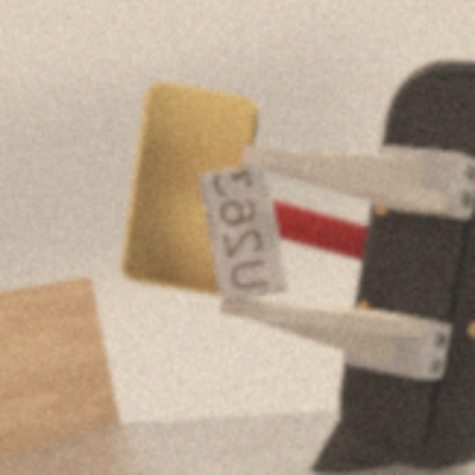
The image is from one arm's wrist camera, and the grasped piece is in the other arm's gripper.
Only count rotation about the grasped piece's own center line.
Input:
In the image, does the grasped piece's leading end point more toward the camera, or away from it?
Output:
Toward
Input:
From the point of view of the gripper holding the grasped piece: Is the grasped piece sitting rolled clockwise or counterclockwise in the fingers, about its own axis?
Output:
Clockwise
